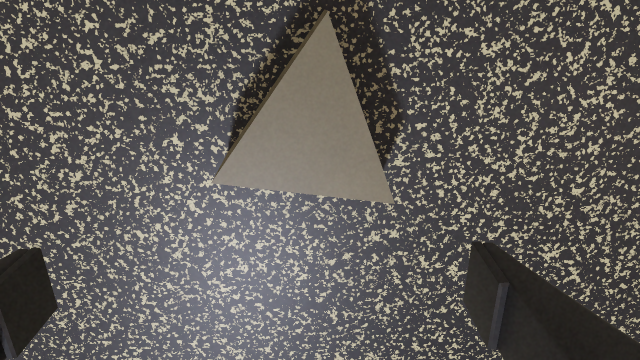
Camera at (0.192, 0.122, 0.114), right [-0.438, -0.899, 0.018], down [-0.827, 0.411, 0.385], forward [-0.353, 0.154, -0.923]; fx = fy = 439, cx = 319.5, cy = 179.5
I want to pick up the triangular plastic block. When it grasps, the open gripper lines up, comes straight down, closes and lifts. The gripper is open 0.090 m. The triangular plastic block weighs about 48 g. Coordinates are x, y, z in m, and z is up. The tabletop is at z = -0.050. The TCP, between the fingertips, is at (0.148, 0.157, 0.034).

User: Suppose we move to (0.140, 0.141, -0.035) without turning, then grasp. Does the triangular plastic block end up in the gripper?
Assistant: Yes.
